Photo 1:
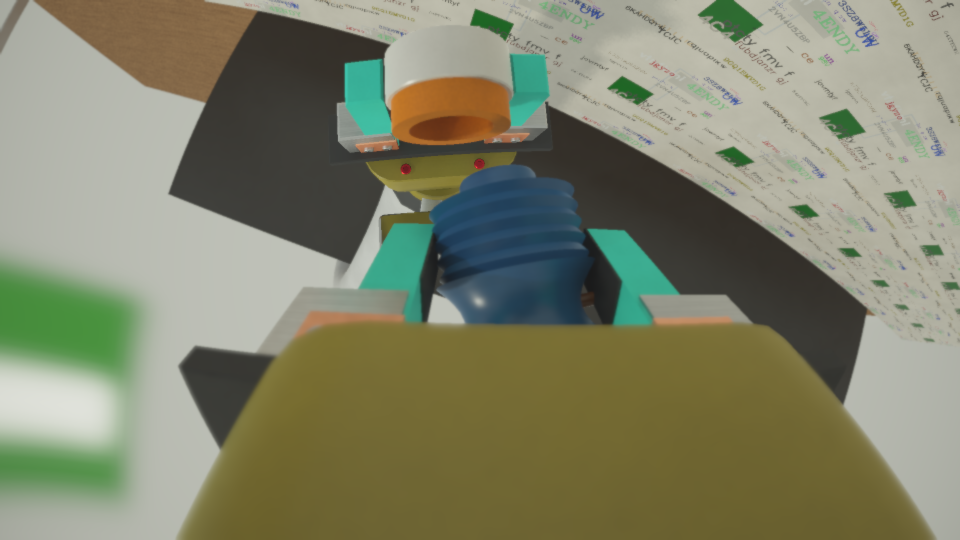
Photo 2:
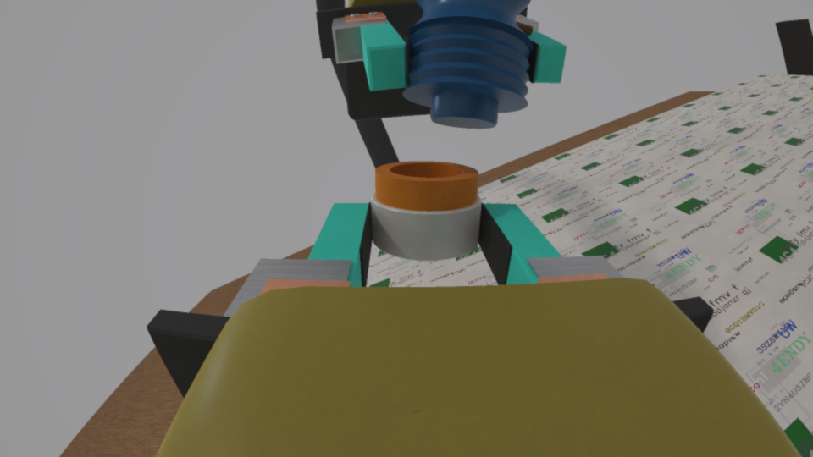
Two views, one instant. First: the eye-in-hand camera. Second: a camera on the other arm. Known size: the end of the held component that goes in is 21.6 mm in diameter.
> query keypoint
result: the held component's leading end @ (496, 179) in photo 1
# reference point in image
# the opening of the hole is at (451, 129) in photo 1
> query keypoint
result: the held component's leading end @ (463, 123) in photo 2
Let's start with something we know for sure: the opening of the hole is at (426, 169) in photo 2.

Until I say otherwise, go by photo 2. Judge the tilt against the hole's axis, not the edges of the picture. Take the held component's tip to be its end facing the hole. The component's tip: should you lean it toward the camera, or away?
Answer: away
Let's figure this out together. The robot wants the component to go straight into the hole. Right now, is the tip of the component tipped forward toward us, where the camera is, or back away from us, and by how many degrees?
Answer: Forward toward us, 12.5 degrees.
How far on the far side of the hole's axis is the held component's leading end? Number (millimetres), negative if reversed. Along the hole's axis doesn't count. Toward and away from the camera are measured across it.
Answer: 1.9
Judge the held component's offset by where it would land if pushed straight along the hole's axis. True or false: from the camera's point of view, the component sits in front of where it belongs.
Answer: False
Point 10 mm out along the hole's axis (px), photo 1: (453, 163)
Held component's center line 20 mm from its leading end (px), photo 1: (510, 249)
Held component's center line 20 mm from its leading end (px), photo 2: (467, 65)
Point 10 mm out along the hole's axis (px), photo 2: (427, 139)
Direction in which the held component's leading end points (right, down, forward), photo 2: [-0.08, 0.99, 0.15]
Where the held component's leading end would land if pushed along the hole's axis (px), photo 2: (461, 169)
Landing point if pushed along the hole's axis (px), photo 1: (492, 127)
